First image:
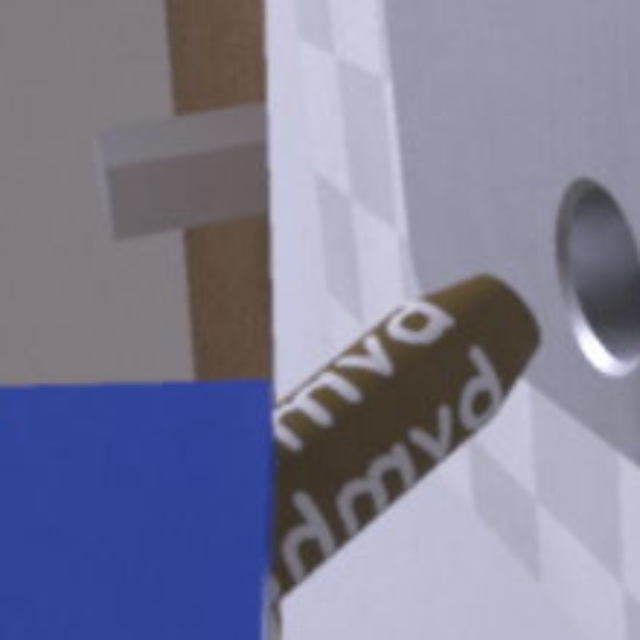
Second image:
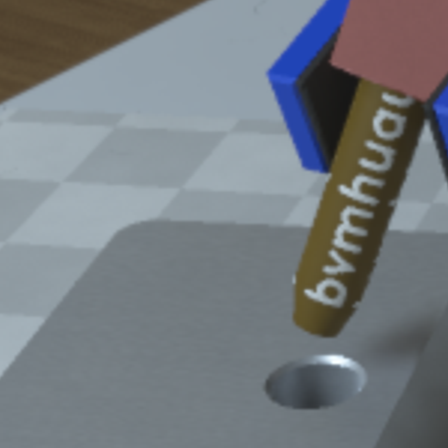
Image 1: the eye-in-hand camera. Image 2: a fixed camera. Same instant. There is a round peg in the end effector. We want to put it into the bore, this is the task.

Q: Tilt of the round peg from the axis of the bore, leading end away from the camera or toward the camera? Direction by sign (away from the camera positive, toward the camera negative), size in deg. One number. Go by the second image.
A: -7
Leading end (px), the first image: (506, 312)
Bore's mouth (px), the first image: (598, 277)
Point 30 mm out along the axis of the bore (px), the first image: (298, 340)
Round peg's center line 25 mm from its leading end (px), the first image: (304, 479)
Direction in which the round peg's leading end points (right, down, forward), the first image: [0.74, -0.59, 0.33]
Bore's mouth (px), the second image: (315, 381)
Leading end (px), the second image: (315, 326)
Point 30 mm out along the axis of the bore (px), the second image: (295, 238)
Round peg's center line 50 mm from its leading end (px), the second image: (403, 70)
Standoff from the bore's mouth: 10.6 mm
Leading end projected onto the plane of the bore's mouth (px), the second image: (322, 375)
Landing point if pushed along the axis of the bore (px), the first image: (610, 290)
